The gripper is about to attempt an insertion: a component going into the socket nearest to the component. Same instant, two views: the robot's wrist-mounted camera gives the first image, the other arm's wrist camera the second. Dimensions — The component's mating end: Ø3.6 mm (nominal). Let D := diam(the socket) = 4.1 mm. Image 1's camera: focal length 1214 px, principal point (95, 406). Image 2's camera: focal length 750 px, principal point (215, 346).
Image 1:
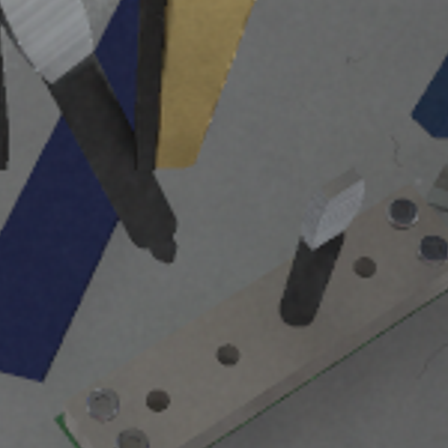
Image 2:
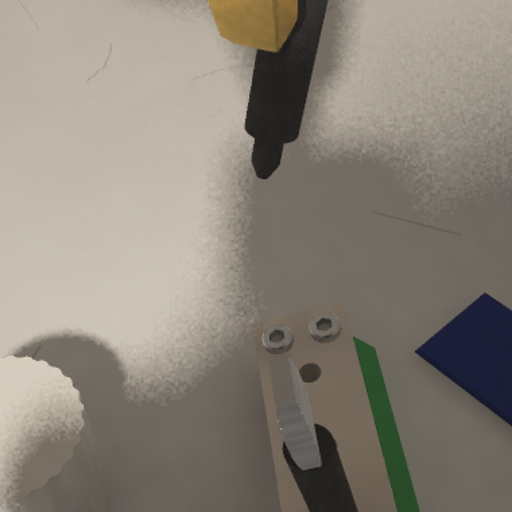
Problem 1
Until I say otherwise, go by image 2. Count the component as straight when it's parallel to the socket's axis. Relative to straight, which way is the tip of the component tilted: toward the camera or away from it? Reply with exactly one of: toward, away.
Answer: toward
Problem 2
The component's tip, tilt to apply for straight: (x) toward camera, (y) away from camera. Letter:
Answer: y
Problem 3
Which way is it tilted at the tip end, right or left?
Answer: left
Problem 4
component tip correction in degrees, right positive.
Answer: 25
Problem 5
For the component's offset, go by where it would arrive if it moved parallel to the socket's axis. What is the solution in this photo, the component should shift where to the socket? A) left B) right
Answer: A
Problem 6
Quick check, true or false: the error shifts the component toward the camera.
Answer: True
